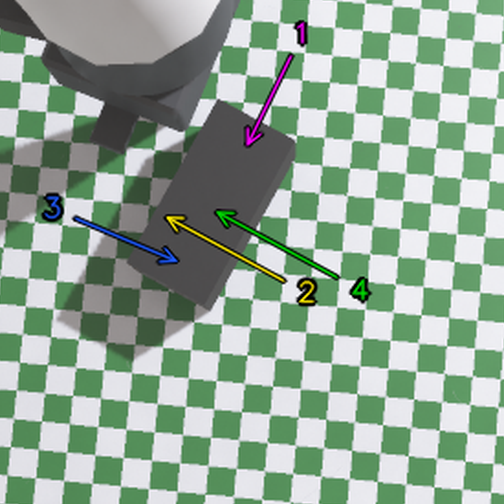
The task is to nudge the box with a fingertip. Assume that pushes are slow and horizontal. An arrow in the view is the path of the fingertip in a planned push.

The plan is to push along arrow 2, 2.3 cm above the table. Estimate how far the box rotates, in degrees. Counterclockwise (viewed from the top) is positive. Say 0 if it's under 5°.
-43
